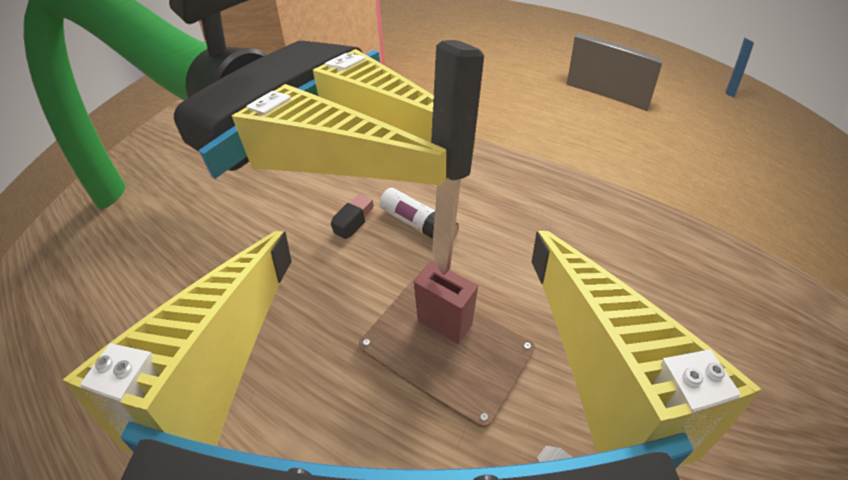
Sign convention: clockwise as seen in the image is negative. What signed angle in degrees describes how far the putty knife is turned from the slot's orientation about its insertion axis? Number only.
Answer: -30
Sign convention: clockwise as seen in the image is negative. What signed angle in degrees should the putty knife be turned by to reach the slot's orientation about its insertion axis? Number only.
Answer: 30
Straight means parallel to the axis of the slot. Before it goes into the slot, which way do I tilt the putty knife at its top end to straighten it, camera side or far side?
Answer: Camera side
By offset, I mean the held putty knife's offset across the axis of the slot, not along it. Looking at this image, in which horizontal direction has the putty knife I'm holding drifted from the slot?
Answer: To the left.
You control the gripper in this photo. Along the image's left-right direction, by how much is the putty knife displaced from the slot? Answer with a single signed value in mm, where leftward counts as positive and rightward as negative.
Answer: +3.3 mm
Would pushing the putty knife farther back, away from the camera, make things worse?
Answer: Yes
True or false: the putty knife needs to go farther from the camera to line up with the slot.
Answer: False
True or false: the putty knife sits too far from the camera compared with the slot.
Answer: True
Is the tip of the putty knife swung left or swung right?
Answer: It's swung left.
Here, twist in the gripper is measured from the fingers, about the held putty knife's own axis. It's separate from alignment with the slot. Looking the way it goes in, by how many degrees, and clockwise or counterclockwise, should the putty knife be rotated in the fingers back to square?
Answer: It should be rotated 30° counterclockwise back to square.
